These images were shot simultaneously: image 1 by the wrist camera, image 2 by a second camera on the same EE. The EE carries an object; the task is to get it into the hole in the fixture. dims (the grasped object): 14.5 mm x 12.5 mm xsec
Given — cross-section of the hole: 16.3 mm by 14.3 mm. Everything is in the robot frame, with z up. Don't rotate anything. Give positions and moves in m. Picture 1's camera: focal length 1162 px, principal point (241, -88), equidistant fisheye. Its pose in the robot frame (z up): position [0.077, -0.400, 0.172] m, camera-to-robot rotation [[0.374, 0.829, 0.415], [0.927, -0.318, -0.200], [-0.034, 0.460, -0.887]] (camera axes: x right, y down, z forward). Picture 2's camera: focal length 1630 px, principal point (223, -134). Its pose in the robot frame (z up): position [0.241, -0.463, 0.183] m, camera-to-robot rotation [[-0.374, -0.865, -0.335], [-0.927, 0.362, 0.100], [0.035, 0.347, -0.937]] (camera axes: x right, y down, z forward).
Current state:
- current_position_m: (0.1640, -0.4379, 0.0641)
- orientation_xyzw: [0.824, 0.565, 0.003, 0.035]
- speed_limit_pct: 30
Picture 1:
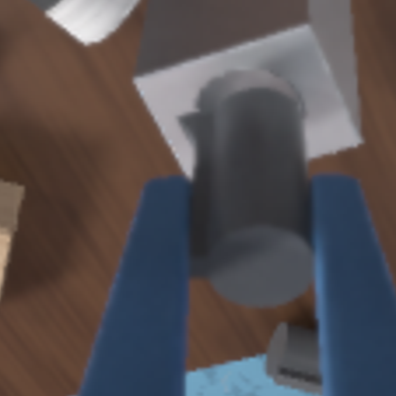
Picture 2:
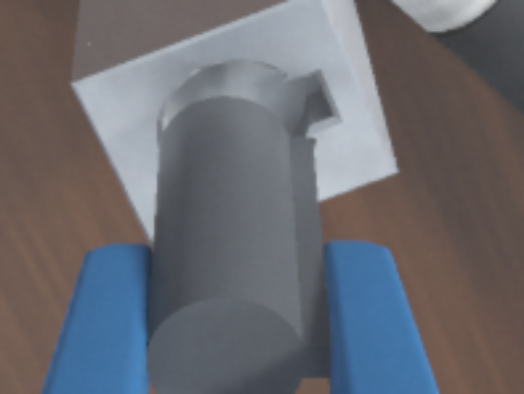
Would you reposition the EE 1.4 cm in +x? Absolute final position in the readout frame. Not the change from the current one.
(0.1780, -0.4379, 0.0641)
